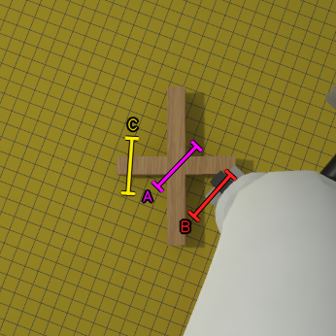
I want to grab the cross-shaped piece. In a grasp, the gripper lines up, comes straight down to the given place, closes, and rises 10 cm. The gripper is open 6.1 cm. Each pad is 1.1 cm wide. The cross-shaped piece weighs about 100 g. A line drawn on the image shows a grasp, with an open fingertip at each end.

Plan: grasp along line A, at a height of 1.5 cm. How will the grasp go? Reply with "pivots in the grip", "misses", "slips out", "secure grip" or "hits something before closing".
secure grip
